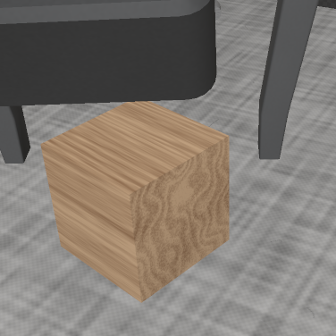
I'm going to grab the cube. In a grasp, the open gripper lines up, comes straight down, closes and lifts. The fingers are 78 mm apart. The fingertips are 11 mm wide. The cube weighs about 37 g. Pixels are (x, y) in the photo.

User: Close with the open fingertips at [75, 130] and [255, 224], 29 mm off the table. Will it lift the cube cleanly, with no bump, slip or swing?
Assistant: Yes
